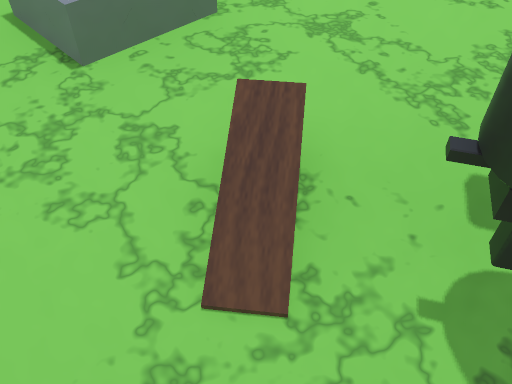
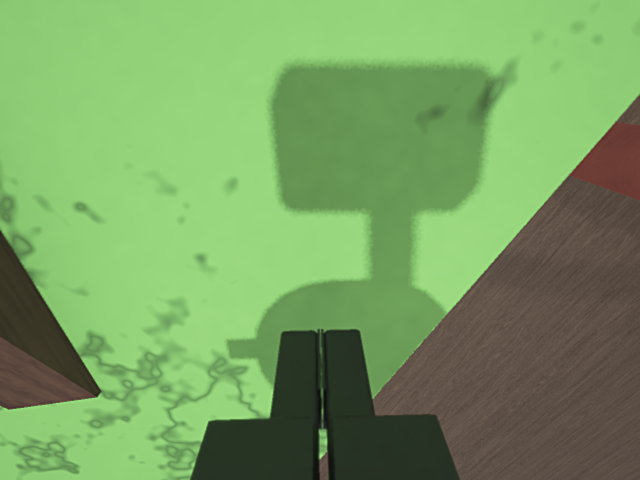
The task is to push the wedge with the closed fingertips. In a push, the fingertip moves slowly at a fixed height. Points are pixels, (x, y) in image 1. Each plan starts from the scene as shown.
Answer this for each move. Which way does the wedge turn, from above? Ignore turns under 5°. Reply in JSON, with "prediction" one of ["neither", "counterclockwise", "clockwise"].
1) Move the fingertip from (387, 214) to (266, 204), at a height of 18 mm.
{"prediction": "clockwise"}
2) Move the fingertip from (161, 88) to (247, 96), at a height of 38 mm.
{"prediction": "clockwise"}
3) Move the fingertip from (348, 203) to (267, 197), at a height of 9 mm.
{"prediction": "clockwise"}
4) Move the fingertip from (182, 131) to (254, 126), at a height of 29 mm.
{"prediction": "clockwise"}
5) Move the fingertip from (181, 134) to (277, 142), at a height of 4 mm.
{"prediction": "clockwise"}
